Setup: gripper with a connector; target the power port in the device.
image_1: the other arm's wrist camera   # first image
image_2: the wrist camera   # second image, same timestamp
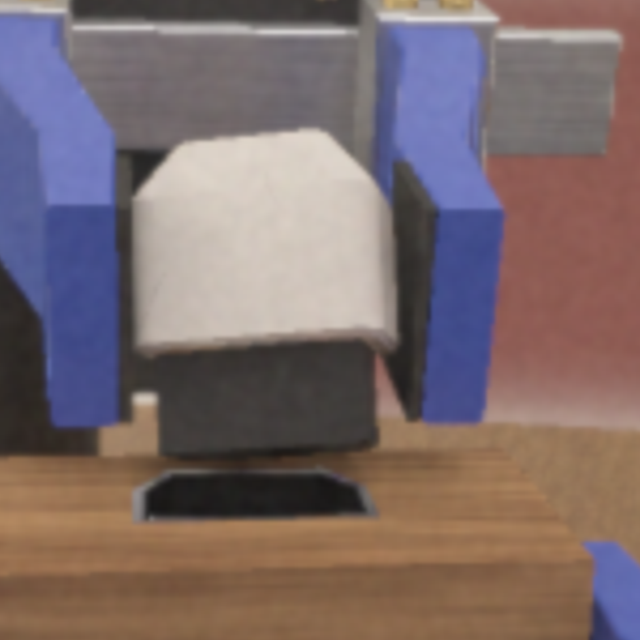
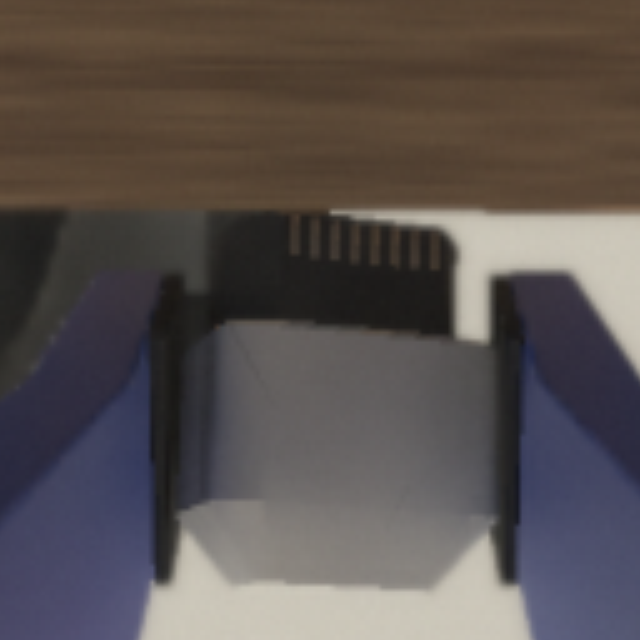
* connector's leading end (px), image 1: (275, 453)
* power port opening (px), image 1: (251, 494)
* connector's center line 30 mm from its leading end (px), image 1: (260, 157)
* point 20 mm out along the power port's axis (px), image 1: (252, 293)
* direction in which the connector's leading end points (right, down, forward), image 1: [0.05, 1.00, -0.06]
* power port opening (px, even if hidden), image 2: (313, 194)
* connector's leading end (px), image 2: (343, 234)
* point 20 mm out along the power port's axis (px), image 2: (311, 414)
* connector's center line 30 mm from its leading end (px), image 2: (330, 582)
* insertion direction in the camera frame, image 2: [0.01, -1.00, -0.10]
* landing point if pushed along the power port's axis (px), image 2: (344, 198)
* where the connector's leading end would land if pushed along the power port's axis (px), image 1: (275, 483)
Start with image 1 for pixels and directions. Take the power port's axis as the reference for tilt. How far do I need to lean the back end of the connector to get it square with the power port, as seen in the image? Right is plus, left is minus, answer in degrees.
3°
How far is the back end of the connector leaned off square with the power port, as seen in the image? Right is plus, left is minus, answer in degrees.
-3°
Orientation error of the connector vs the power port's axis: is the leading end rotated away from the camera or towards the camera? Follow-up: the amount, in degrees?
towards, 21°
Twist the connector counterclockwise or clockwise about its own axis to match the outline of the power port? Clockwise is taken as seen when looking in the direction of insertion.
counterclockwise
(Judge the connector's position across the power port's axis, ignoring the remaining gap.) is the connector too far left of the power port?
no
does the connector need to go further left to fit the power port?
yes
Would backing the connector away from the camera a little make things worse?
Yes
